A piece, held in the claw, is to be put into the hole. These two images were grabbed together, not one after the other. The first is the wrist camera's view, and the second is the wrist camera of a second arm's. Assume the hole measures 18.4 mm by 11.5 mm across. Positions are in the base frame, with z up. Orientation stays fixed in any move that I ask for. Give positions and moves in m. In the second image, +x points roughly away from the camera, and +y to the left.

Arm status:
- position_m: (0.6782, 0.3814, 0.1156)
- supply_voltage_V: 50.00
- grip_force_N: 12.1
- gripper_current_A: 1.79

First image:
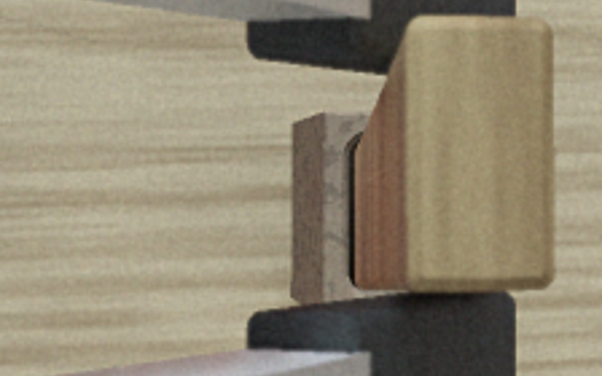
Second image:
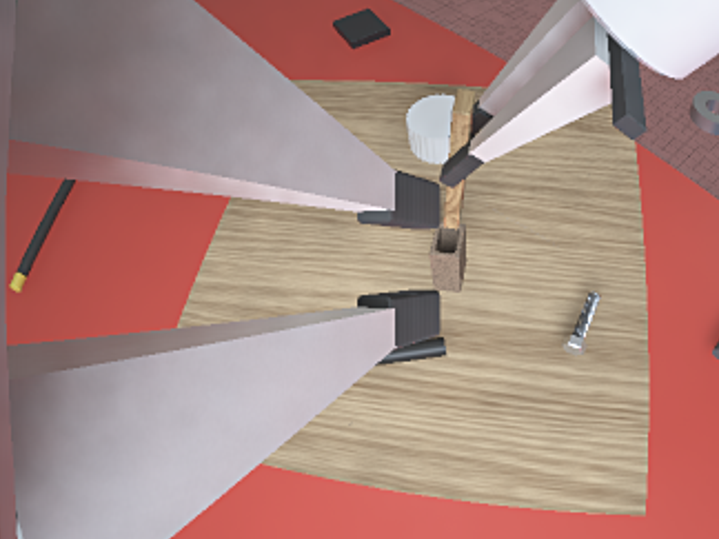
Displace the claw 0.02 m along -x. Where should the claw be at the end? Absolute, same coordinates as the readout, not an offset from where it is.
(0.6582, 0.3814, 0.1156)
